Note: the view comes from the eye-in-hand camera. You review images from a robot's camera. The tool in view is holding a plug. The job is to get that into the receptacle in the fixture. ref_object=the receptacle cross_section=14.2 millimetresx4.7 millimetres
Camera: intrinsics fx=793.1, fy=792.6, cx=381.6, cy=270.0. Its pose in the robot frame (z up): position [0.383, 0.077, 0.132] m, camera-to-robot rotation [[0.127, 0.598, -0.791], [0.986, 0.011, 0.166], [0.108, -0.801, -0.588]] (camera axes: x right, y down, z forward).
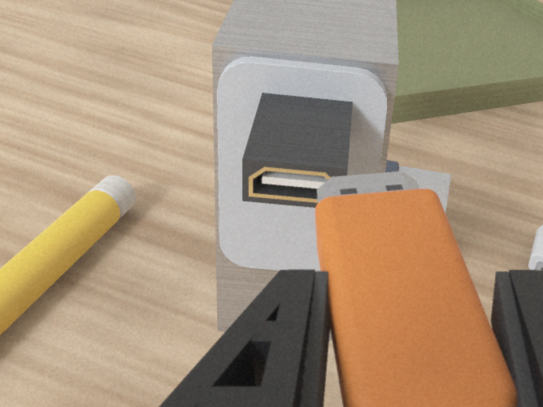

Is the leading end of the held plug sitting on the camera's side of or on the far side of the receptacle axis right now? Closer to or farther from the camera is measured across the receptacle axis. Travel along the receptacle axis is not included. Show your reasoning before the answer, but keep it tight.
Tip at (367, 186), receptacle at (294, 185)
Gap along the axis ≈ 23.3 mm
Pushed straight in, it lands at (369, 114)
Its miss has a component of 79.4 px towards the camera
Scale that way ≈ 5.3 px/mm
Offset = 79.4 / 5.3 = 15.0 mm
Final answer: Camera's side

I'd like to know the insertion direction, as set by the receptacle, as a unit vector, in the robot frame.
[-0.99, 0.13, 0.00]

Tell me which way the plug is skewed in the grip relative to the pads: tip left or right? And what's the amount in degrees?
Left, 9°

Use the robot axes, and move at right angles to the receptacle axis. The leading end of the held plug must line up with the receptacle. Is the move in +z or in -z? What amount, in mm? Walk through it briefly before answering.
Move right ≈ -11.2 mm, along [0.13, 0.99, -0.03]
Move away from the camera ≈ 15.0 mm, along [0.00, -0.03, -1.00]
z: -11.2 × -0.03 + 15.0 × -1.0 = -14.7 mm
Final answer: -z, 14.7 mm

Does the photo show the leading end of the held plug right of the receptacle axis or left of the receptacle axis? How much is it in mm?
Right, 11.2 mm

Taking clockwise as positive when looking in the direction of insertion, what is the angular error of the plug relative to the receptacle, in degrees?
-6°

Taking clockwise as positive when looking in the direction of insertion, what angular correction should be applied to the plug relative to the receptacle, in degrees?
6°

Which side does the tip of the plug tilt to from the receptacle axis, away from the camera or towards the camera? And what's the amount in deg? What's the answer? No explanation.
Towards, 1°

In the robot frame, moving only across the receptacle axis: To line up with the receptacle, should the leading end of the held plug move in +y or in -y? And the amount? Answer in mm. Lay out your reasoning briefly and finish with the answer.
Move right ≈ -11.2 mm, along [0.13, 0.99, -0.03]
Move away from the camera ≈ 15.0 mm, along [0.00, -0.03, -1.00]
y: -11.2 × 0.99 + 15.0 × -0.03 = -11.5 mm
Final answer: -y, 11.5 mm

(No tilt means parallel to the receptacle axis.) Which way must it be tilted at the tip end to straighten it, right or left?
right

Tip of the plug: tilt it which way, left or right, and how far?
10° to the right

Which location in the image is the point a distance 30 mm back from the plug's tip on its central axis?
(406, 330)

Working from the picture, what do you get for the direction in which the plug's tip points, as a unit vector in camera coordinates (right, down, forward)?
[-0.16, -0.61, 0.78]

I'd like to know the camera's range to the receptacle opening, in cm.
13.9 cm
